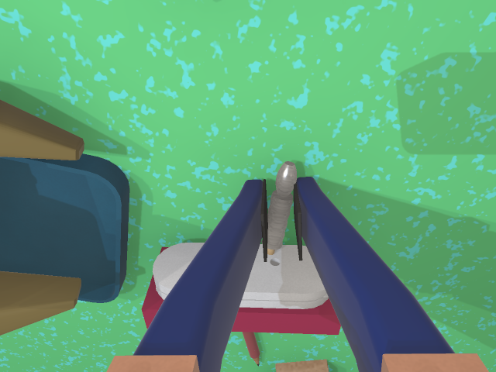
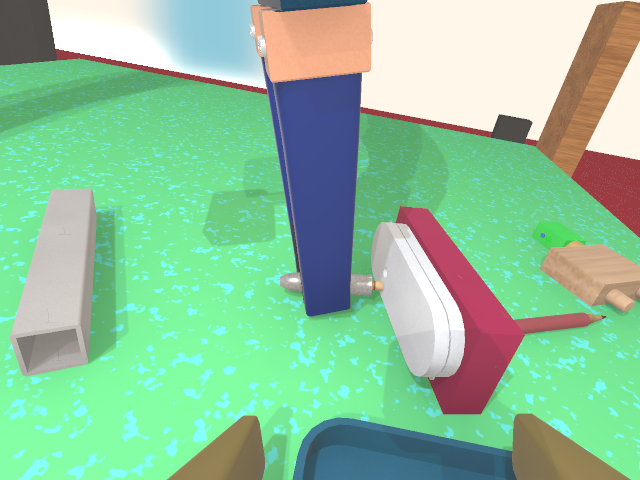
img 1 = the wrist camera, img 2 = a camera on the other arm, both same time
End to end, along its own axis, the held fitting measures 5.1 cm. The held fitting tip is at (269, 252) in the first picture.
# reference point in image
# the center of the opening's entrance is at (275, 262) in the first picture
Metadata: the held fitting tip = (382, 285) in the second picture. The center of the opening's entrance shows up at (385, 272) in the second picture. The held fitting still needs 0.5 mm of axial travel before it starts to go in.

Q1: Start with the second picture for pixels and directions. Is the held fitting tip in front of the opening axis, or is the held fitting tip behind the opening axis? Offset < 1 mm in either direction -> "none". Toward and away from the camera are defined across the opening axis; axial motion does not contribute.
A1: behind
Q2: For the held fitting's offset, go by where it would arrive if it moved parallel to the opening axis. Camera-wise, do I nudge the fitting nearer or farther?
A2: nearer
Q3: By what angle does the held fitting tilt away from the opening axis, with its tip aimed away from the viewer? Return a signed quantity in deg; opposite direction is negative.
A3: -10
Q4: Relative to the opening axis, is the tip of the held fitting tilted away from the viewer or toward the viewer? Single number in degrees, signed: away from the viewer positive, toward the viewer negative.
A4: -10
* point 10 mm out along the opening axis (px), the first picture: (276, 247)
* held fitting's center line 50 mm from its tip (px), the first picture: (289, 165)
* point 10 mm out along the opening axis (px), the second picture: (365, 271)
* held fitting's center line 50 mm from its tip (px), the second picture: (282, 281)
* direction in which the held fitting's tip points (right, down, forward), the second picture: [1.00, 0.05, -0.01]
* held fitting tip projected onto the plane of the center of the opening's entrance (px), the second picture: (383, 285)
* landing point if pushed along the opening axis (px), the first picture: (269, 252)
